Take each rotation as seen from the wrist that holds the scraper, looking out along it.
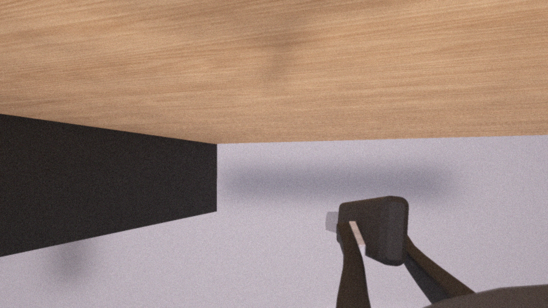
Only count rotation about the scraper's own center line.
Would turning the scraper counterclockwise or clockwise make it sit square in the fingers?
Counterclockwise
